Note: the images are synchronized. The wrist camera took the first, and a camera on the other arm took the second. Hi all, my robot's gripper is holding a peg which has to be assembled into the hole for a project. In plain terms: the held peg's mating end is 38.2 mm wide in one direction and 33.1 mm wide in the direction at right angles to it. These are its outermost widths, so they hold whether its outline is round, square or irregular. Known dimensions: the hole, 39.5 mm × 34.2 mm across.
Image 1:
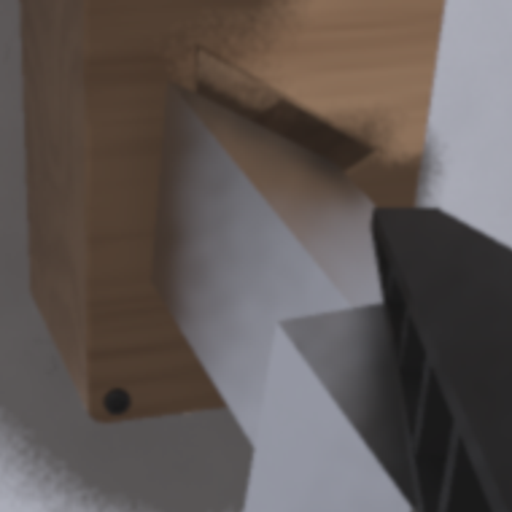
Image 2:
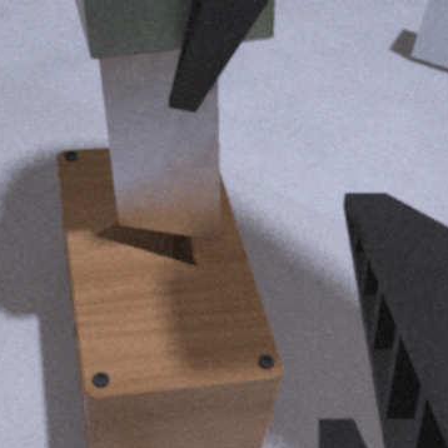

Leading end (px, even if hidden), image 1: [216, 175]
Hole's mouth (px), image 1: [257, 162]
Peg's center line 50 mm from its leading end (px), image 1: [353, 351]
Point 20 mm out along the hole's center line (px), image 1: [302, 203]
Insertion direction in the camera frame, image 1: [-0.27, -0.51, 0.82]
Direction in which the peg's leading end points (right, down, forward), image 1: [-0.34, -0.65, 0.68]
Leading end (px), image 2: [179, 219]
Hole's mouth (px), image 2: [155, 228]
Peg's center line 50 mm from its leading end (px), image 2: [171, 85]
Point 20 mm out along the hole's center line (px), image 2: [157, 185]
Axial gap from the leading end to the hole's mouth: 3.4 mm
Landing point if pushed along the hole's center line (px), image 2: [179, 226]
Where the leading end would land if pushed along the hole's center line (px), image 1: [210, 168]

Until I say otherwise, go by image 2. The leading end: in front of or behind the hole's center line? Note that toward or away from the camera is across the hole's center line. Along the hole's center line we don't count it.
Behind

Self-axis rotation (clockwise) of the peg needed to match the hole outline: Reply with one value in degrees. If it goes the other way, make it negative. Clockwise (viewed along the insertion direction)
1

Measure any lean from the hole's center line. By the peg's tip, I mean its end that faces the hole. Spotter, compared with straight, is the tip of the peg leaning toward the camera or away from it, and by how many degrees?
Toward the camera, 9°

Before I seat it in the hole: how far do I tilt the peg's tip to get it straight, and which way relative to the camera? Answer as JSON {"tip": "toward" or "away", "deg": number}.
{"tip": "away", "deg": 9}

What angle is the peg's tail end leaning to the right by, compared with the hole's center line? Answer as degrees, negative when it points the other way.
-6
